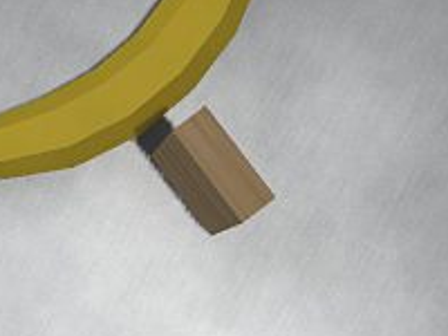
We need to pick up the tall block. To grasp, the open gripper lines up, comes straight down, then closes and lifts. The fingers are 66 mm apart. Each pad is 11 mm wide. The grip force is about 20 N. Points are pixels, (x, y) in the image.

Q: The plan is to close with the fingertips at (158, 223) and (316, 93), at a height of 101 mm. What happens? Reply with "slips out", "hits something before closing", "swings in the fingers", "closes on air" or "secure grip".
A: closes on air
